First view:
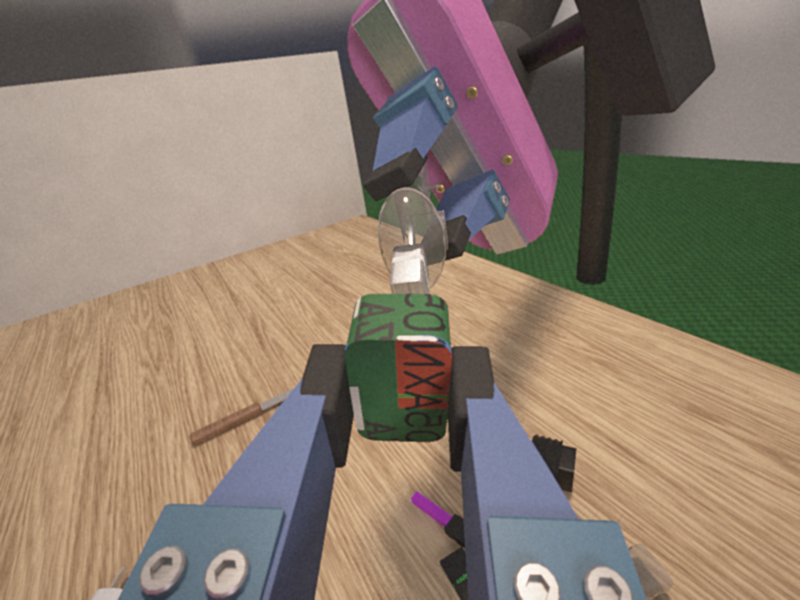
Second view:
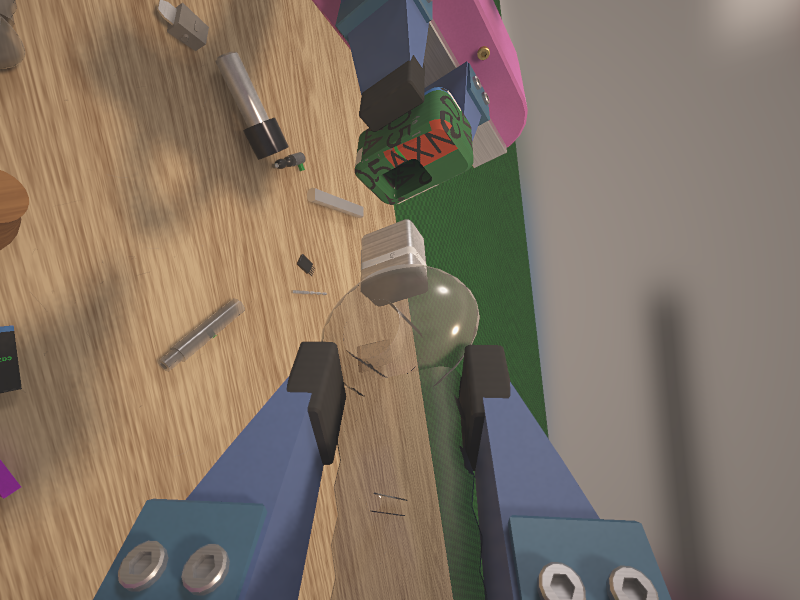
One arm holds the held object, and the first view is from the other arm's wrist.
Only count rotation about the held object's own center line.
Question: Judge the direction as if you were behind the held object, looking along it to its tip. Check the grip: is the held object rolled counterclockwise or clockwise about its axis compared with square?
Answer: Counterclockwise
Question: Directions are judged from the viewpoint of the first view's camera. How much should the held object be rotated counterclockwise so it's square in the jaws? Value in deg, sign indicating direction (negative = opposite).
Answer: +24
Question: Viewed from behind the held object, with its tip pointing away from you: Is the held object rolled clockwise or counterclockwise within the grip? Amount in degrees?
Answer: Counterclockwise, 24°
